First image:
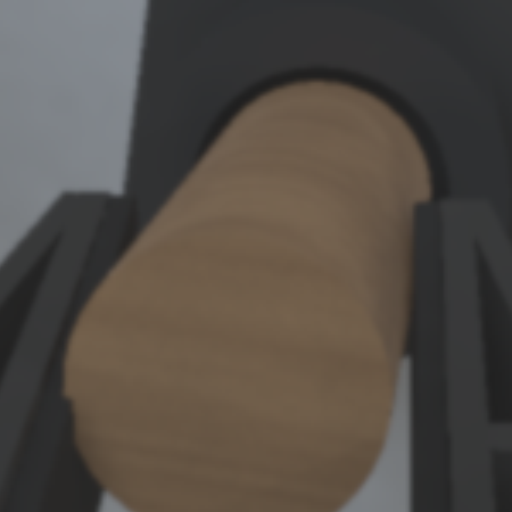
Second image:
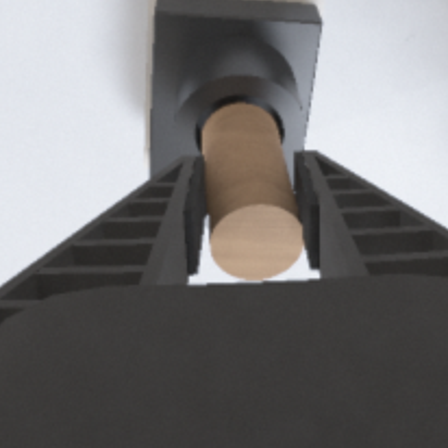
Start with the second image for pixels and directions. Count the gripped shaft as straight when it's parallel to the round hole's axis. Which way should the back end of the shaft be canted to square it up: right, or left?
It should be canted left.
